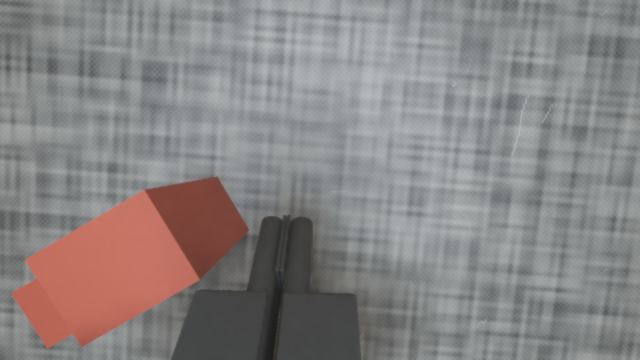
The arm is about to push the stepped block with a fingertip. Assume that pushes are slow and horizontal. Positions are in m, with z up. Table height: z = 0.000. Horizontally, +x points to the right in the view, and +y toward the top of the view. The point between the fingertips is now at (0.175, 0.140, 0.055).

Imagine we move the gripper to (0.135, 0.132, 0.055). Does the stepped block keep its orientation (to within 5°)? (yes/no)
yes

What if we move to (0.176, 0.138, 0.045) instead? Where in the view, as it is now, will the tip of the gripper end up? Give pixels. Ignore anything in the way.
(297, 234)
